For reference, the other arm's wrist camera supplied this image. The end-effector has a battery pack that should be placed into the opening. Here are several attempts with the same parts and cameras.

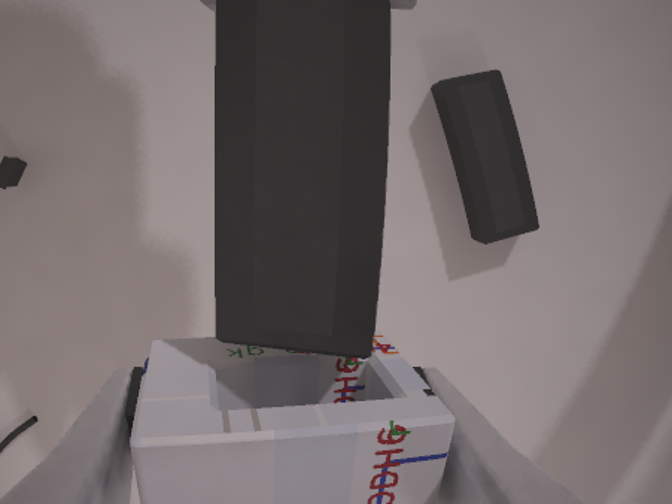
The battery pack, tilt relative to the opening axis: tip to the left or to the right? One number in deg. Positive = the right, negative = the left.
-1

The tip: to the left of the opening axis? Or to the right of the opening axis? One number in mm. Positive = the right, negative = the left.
-1.1

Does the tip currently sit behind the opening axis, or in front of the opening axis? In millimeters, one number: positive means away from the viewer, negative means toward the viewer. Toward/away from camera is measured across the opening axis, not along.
6.3

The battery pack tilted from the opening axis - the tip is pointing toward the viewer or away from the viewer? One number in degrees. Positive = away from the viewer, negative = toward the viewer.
-2
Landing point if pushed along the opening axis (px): (297, 365)

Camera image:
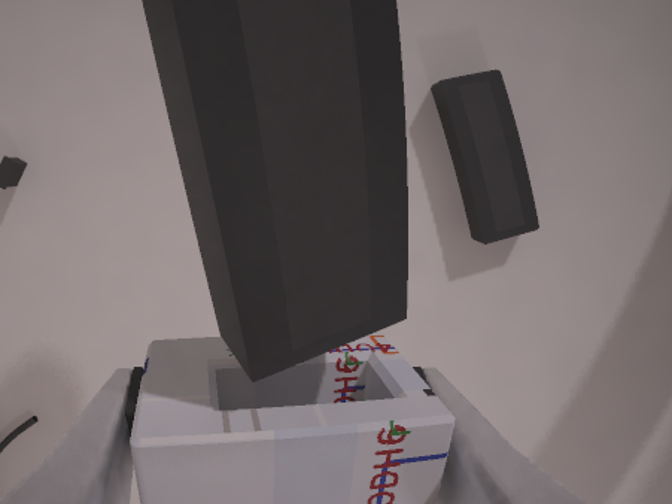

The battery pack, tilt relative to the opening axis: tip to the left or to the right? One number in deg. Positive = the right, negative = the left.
7

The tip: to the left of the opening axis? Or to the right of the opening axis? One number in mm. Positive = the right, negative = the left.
2.1

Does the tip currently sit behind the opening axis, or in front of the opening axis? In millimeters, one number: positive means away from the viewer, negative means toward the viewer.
-5.3

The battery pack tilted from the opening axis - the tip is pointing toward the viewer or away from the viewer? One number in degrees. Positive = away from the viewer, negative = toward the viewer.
15
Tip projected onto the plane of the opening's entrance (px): (311, 389)

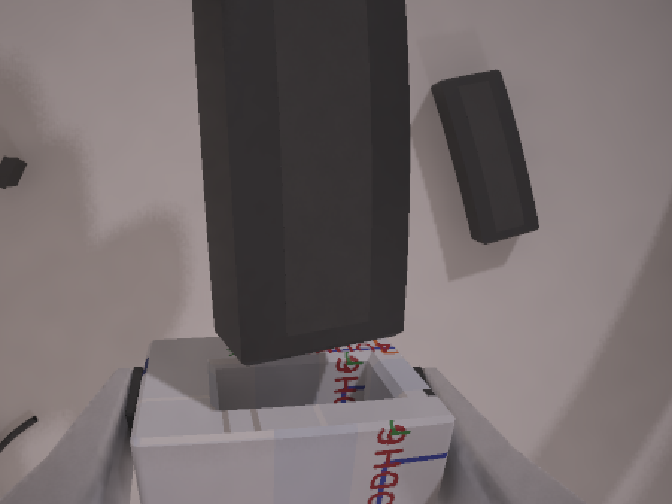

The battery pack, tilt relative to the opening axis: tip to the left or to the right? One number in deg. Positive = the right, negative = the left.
2

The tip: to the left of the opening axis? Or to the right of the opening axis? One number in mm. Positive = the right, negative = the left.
1.1

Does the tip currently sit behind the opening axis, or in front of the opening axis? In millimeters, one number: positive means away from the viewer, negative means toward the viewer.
-6.8

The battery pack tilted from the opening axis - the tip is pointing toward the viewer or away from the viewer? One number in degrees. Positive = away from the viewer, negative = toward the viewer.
1
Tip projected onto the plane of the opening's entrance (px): (306, 392)

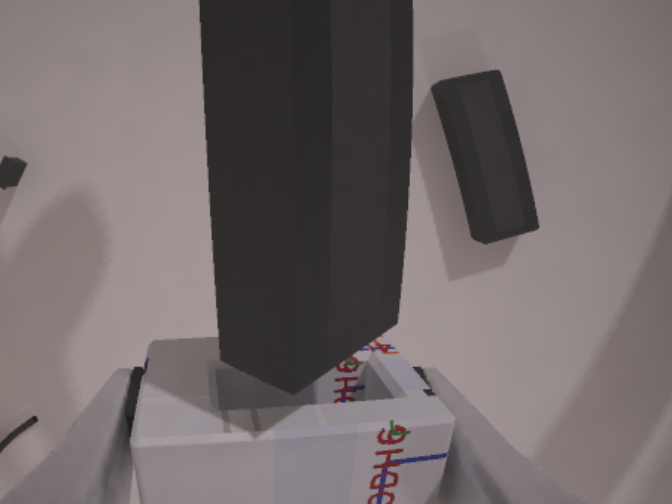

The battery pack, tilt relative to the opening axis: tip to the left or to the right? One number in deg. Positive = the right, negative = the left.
1

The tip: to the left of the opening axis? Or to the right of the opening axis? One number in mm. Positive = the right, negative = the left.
2.6

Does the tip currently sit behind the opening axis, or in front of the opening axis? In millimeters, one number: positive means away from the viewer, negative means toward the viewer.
-11.3

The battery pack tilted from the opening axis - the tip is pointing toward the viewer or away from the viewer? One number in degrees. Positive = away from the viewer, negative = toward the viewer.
5
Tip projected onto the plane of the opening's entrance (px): (312, 402)

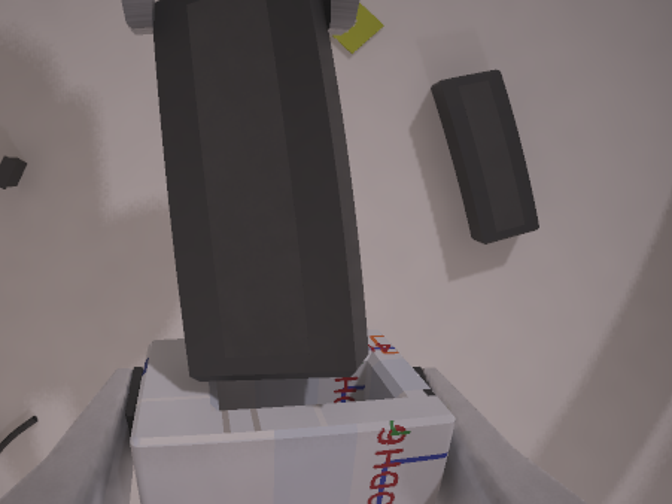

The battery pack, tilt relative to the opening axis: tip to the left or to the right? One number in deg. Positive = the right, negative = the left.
7

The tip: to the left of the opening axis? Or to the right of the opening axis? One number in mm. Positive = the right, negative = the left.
-4.4

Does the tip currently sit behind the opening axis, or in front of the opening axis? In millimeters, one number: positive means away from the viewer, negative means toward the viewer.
-6.7

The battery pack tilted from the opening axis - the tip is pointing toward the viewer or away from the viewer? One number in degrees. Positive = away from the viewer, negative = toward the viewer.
-15
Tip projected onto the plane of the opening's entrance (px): (281, 391)

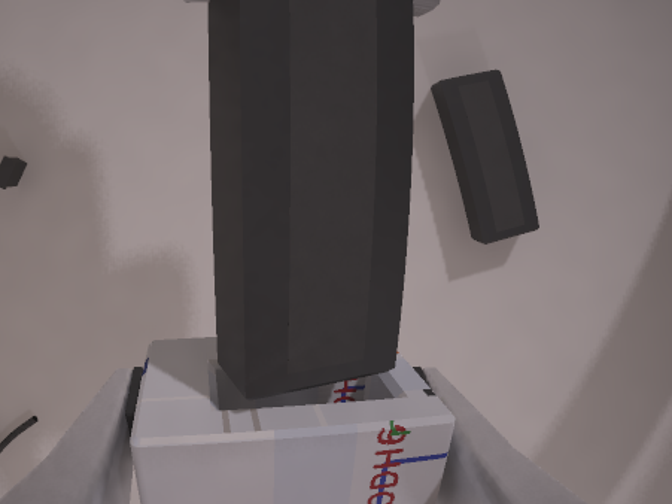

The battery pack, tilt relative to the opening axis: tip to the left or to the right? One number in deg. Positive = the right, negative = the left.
0

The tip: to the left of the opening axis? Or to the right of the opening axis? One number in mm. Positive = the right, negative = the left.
0.9

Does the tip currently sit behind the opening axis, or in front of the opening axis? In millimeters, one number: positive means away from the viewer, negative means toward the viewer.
-3.7

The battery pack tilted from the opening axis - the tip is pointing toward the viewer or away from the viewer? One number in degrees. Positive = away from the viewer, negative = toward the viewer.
0
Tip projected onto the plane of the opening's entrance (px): (305, 385)

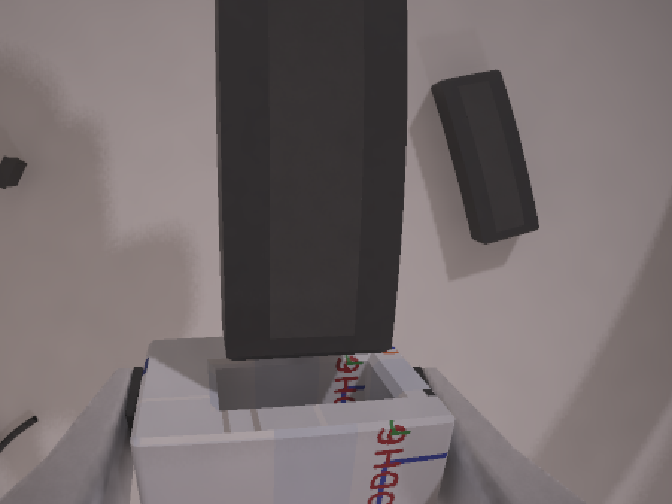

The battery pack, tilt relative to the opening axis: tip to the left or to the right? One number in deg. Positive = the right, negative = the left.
0

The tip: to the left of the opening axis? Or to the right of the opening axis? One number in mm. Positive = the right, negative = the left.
0.0

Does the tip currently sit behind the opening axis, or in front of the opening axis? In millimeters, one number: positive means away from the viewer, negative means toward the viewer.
0.0

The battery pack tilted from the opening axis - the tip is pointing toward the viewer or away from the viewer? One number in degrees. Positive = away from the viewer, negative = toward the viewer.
0
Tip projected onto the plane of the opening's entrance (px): (302, 377)

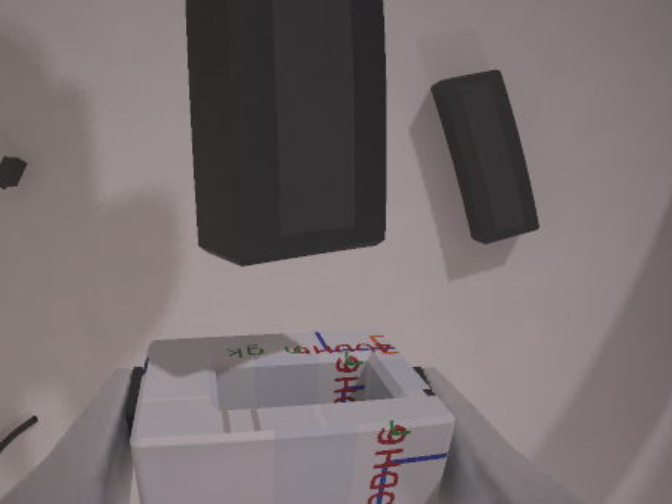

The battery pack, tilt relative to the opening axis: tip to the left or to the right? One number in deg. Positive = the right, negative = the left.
2

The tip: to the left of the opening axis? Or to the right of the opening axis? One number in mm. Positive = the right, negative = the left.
-2.4

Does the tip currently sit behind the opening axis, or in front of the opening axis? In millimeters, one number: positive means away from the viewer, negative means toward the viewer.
-0.5

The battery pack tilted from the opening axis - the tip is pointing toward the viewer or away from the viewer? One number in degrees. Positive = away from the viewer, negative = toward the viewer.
0
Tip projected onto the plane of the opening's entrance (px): (291, 378)
